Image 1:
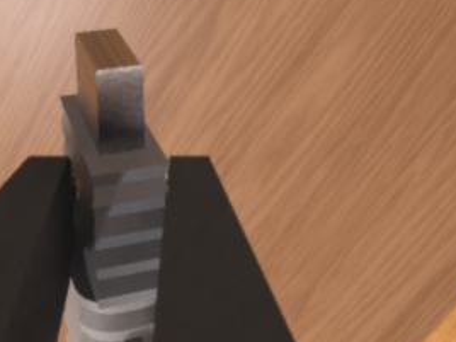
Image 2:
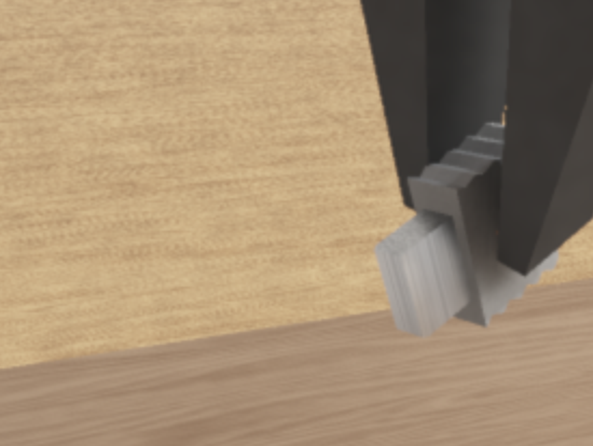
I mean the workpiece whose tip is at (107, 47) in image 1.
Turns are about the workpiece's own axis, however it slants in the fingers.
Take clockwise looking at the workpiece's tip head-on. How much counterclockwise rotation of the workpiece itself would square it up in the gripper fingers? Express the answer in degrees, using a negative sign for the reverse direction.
-18
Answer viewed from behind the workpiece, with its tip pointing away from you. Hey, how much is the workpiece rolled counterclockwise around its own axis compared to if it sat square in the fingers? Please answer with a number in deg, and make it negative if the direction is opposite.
-18
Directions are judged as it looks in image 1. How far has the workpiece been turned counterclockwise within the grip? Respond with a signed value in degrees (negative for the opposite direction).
18
